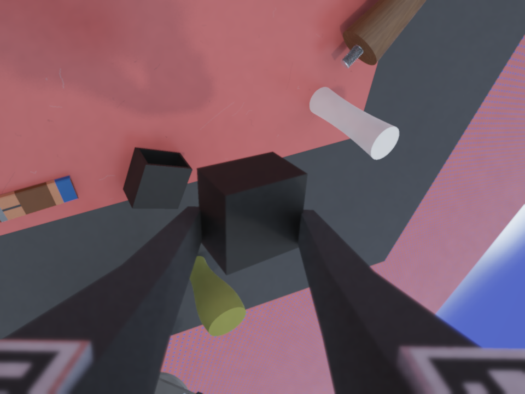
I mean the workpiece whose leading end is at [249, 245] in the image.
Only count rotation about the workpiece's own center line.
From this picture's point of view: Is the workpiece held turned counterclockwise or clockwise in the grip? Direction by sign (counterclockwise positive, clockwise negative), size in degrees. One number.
31.8
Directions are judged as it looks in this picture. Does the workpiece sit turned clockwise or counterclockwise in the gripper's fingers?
counterclockwise
